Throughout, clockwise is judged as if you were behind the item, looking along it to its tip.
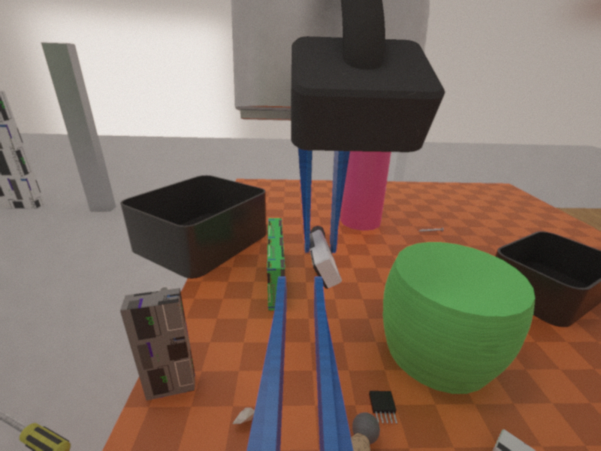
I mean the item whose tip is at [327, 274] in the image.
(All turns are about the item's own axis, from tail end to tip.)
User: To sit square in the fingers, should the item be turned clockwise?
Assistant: No
